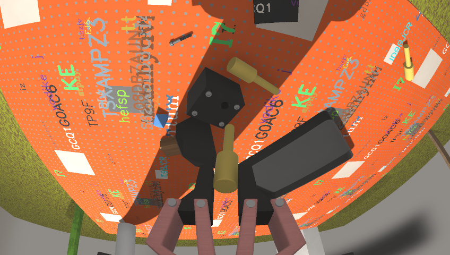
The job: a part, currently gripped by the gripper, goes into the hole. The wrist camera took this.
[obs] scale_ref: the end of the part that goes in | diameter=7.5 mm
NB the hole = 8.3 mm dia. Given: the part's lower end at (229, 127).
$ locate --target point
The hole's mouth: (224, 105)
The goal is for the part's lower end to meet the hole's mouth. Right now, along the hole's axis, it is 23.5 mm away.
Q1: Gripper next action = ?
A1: Tilt the part's tail end 8 deg right and 11 deg farther from the camera, pivoting on its leading end. Move the part 1.2 mm left and 4.1 mm closer to the camera. Then slide it straight in.

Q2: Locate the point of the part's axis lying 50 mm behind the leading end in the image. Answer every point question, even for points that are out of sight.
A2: (226, 175)

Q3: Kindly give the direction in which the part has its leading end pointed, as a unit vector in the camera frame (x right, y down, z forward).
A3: [0.06, -0.60, 0.80]

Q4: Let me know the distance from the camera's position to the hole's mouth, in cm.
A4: 18.2 cm

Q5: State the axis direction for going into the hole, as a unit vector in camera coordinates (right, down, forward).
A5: [-0.10, -0.72, 0.69]

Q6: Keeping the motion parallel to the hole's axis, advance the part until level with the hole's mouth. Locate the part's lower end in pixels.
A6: (226, 108)
